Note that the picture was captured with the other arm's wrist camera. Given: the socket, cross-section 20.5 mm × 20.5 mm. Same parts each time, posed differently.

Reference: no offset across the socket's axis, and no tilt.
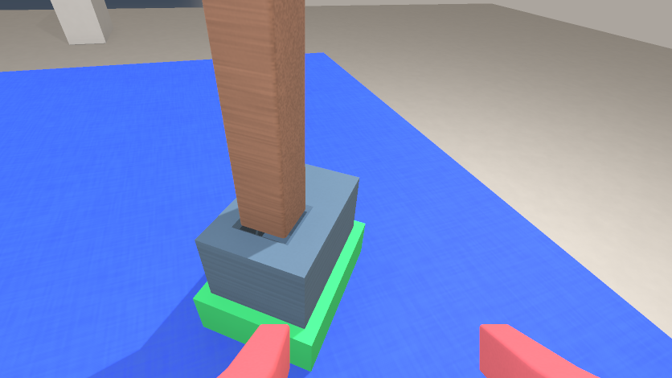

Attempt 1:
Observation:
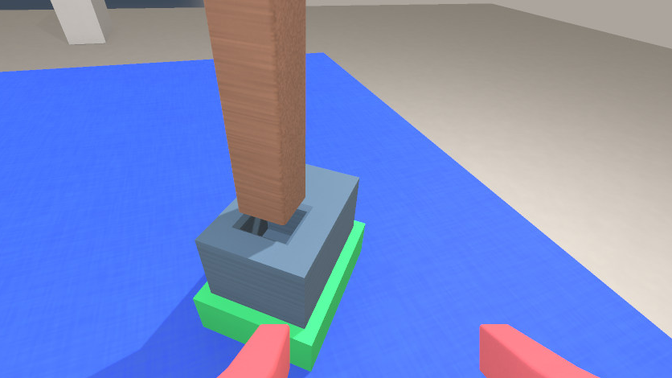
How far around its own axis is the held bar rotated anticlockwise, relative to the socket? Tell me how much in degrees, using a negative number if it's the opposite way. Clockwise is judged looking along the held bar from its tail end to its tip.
0.0

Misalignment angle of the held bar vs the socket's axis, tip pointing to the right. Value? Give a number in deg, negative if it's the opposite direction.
-0.2

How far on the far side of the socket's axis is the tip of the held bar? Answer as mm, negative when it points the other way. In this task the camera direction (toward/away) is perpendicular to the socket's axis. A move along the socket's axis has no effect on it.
0

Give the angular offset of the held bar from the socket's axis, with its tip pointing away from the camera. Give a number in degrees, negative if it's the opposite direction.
-0.3
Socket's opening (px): [274, 216]
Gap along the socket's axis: 7 mm

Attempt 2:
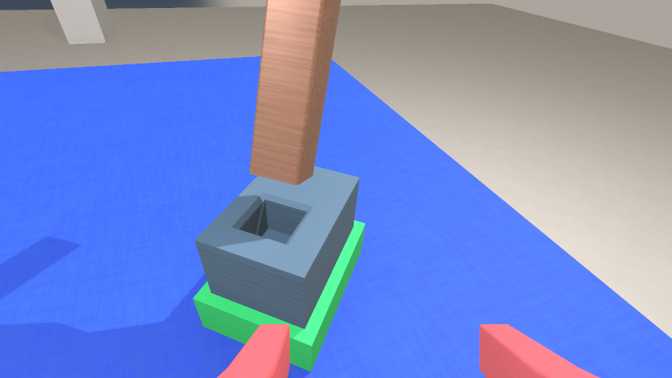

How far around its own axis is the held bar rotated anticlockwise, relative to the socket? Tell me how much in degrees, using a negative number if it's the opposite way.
3.6

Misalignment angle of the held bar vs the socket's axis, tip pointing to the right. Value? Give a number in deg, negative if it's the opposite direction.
-10.7

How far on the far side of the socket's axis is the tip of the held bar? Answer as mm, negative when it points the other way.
7

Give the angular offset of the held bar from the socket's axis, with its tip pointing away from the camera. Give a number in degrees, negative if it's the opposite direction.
-19.6
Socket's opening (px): [274, 216]
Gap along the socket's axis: 16 mm

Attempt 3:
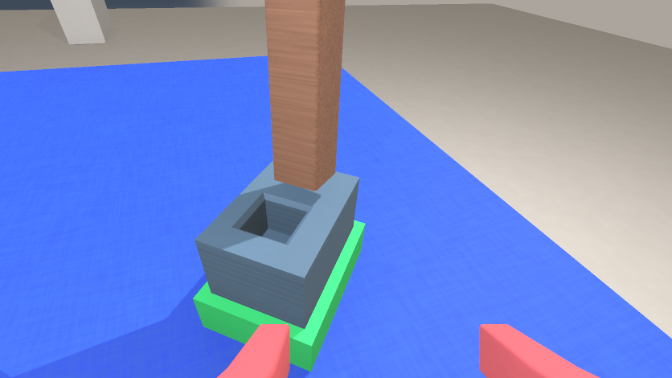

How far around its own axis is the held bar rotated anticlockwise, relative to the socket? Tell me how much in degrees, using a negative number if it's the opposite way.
-4.7

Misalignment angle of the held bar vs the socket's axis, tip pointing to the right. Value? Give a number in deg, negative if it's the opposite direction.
-0.7

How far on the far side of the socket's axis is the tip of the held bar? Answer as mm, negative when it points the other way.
14

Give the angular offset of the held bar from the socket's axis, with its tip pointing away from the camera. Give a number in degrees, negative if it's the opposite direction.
-7.8
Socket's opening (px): [274, 216]
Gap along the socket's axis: 10 mm

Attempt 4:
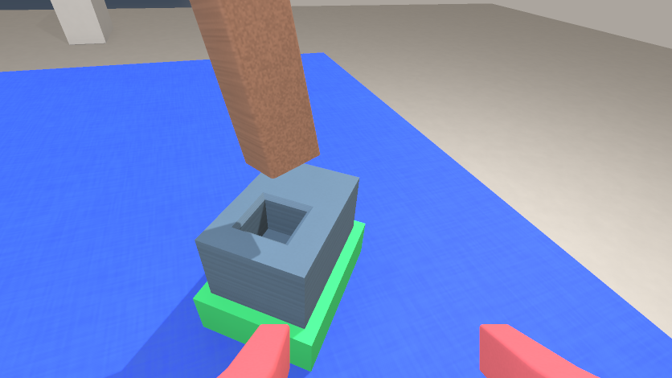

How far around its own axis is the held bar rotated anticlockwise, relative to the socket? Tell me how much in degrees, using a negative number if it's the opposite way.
-29.3

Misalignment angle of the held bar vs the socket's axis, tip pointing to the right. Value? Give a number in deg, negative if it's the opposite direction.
10.9

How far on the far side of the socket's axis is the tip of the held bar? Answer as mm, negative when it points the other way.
-3

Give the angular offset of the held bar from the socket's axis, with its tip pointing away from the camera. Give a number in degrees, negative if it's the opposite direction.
-6.5
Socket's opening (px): [274, 216]
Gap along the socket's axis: 29 mm

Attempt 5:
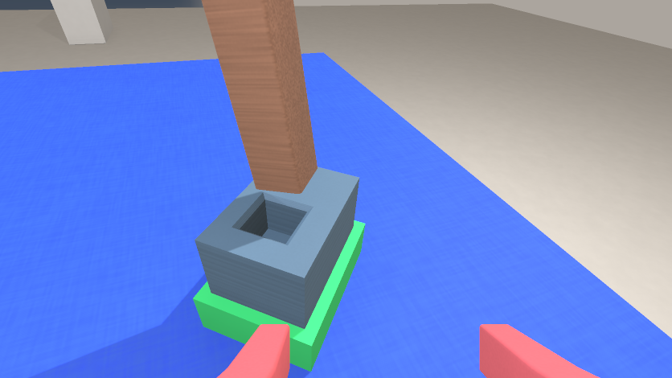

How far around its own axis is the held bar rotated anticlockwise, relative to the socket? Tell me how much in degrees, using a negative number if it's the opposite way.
2.8

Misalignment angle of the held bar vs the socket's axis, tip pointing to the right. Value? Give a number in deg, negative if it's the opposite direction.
7.9

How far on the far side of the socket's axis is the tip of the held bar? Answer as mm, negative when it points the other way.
9

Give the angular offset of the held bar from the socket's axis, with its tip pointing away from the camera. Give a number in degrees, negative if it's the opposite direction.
-3.6
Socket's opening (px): [274, 216]
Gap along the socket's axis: 13 mm

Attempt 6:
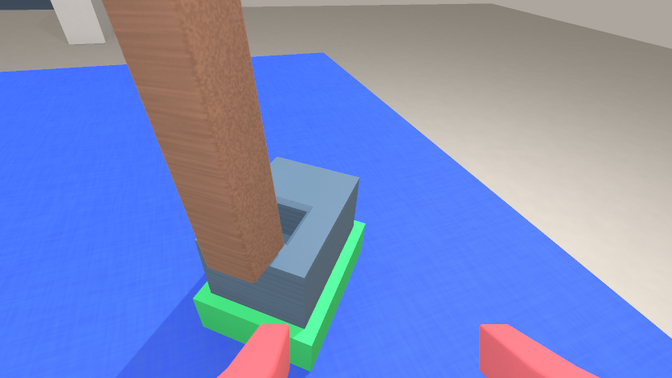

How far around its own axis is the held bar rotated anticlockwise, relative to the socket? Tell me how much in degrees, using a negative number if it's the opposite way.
-3.2

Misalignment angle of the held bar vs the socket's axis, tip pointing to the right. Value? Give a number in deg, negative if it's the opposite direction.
4.4

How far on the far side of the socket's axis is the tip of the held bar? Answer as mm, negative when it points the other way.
-21

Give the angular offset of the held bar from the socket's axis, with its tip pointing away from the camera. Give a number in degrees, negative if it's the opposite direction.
-3.7
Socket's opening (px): [274, 216]
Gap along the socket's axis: 2 mm

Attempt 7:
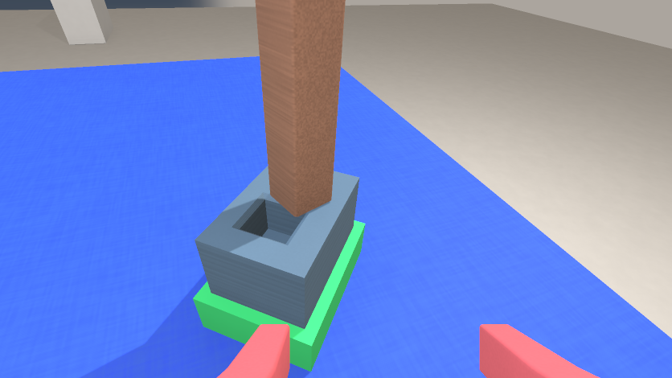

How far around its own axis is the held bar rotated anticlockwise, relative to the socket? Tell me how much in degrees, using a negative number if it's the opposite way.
-28.5

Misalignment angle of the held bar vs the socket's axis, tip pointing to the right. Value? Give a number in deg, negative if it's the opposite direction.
-0.5

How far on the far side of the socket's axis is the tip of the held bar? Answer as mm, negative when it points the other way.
11

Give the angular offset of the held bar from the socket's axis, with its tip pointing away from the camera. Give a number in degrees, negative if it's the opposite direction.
-1.0
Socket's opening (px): [274, 216]
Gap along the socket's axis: 1 mm
